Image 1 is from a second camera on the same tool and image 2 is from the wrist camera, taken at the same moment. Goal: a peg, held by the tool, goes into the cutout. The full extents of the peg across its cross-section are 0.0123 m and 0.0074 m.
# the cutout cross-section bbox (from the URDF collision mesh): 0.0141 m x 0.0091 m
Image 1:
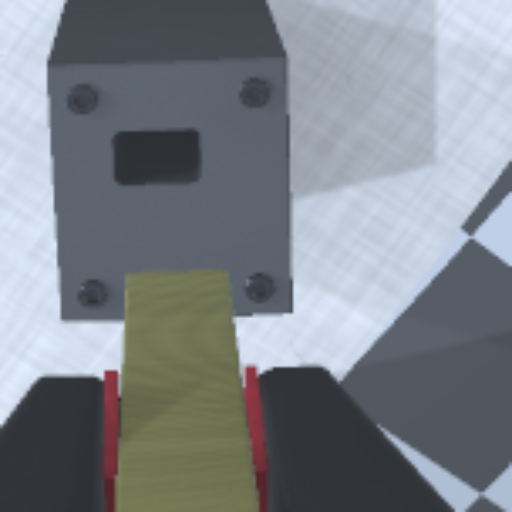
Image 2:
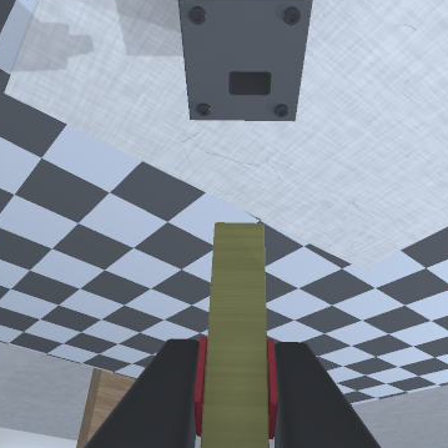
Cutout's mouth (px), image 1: (157, 157)
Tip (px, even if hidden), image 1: (178, 296)
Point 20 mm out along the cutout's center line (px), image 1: (158, 198)
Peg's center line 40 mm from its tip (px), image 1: (184, 454)
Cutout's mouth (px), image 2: (249, 84)
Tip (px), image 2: (239, 230)
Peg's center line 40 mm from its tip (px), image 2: (235, 393)
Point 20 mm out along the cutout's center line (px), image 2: (249, 123)
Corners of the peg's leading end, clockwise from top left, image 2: (216, 222), (262, 223), (261, 238), (217, 237)
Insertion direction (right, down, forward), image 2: [0.04, -0.80, 0.60]
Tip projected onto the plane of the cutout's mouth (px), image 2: (242, 86)
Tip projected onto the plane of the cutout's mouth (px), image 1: (172, 151)

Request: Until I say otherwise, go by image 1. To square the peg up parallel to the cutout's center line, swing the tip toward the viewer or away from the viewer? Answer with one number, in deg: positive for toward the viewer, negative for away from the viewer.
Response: 0

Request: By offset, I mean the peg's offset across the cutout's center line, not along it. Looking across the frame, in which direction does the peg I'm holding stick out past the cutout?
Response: To the right.

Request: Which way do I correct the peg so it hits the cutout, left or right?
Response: left

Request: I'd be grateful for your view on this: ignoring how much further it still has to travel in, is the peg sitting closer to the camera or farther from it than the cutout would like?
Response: closer

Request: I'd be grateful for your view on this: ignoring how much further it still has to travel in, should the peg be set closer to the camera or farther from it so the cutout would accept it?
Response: farther

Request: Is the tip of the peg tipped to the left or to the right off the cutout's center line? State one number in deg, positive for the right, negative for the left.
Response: 0

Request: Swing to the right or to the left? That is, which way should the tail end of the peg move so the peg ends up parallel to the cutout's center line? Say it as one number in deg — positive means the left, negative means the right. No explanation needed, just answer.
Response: 0
